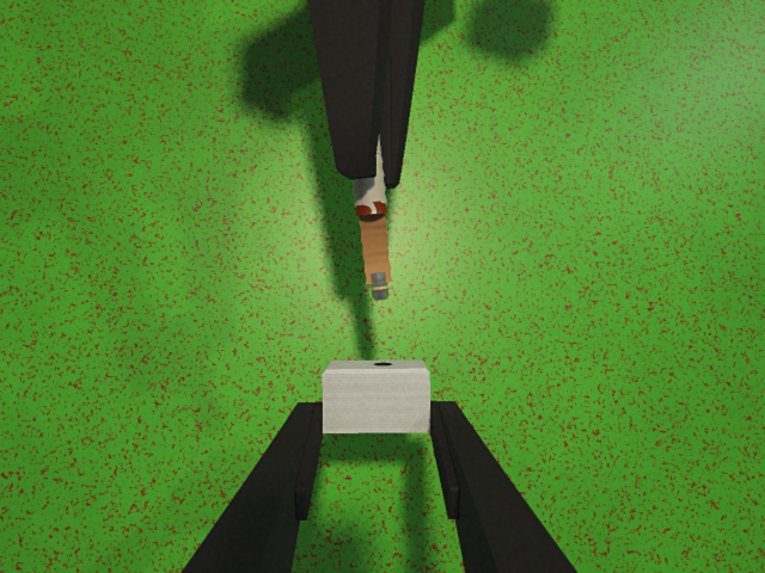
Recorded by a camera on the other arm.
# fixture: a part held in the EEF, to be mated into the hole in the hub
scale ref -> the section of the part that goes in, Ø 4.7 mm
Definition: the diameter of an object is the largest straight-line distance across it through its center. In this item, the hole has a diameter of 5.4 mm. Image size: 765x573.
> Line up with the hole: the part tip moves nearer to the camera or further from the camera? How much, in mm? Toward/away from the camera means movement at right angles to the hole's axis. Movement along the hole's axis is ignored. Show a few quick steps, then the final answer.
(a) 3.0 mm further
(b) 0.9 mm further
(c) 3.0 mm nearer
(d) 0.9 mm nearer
Tip at [380, 299], hole at [383, 364]
Gap along the axis ≈ 18.9 mm
Pushed straight in, it lands at [381, 366]
Its miss has a component of 2.0 px nearer to the camera
Scale that way ≈ 0.67 px/mm
Offset = 2.0 / 0.67 = 3.0 mm
=> a

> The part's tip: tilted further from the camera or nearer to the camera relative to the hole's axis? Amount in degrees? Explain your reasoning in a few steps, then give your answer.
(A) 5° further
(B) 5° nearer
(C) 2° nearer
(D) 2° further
If it were straight, the part would be seen about 87° from end-on
It's seen about 82° from end-on
Its rear end leans 87 - 82 = 5° nearer to the camera, so its tip points further from the camera
=> A

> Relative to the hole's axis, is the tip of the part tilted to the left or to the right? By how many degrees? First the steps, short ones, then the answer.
Tip at [380, 299]
30 mm back along its center line: [369, 192]
If it were straight, that would be at [379, 192]
The difference has a component of 10.4 px to the left
At about 3.6 px/mm, that's 10.4 / 3.6 = 2.9 mm
Its rear end leans asin(2.9 / 30) = 6° that way, so its tip points to the right
=> 6° right

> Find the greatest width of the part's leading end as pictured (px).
13

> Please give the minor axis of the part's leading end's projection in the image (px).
2

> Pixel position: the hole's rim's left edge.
[373, 364]

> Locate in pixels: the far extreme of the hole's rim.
[382, 362]

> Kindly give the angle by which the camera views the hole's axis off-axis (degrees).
79

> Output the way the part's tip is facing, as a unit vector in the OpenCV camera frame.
[0.11, 0.99, 0.10]
